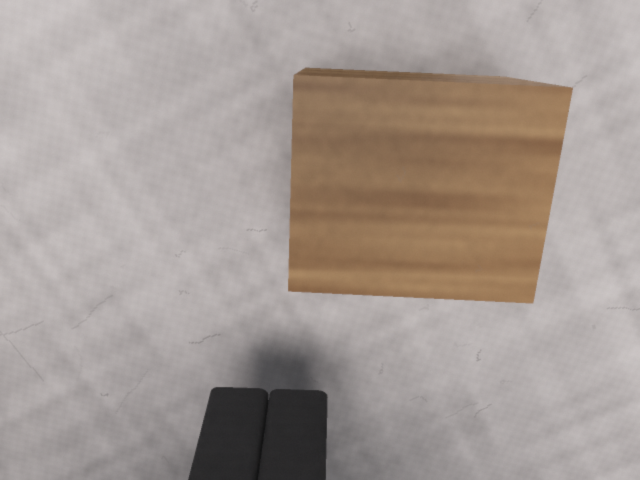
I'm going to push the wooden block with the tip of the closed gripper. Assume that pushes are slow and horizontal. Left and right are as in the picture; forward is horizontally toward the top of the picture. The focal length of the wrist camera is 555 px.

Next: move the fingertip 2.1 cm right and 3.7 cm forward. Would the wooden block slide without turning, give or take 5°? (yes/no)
yes
